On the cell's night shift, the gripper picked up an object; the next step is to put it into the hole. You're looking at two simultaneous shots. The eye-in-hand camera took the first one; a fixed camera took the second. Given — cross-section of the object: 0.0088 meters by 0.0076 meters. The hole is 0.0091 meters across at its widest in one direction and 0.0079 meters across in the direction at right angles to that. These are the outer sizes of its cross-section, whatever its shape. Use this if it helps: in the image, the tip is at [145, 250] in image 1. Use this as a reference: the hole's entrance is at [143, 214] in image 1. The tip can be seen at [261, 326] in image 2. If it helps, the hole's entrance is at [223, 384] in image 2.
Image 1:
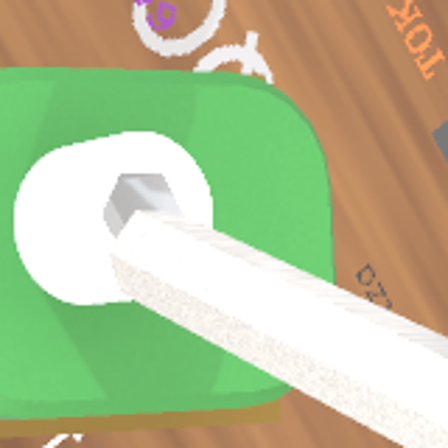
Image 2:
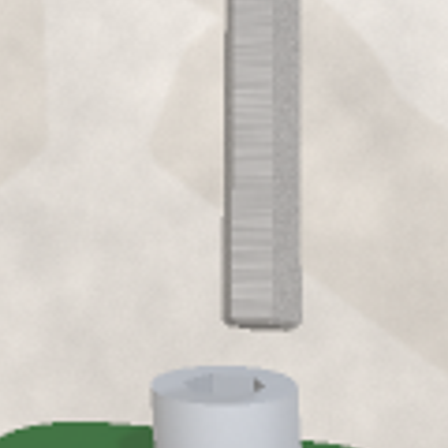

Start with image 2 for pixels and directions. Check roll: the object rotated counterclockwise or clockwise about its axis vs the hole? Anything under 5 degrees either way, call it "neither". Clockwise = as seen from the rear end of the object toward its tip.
neither

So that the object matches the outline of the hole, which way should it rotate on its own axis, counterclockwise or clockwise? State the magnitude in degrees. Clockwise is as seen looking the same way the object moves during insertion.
counterclockwise, 2.4 degrees

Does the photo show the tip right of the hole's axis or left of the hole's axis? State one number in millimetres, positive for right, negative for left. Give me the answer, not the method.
4.4

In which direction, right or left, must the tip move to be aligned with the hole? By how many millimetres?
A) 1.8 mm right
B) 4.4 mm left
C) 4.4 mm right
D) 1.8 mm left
B

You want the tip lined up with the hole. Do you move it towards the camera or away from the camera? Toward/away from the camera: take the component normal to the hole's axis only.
towards

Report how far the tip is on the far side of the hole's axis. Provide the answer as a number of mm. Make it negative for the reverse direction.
2.7

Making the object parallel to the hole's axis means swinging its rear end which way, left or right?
left

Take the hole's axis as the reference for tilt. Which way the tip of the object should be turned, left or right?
It should be turned to the right.

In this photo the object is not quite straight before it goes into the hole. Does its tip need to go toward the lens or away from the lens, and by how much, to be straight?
Away from the lens, 19.9°

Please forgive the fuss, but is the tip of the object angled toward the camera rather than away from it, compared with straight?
Yes

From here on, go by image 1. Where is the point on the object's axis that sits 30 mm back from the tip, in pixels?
[355, 356]

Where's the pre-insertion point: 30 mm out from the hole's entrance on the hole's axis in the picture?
[348, 180]

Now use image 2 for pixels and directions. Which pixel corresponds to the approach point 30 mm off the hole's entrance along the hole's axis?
[206, 107]

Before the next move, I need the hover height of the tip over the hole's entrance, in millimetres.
5.6 mm

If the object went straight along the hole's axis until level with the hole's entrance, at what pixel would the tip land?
[264, 378]

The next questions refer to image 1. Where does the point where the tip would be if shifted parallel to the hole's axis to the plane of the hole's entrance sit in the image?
[112, 255]

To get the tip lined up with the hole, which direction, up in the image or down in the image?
up

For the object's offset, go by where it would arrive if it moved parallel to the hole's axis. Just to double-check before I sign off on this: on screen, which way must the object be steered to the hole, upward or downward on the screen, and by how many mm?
Upward, 3.2 mm
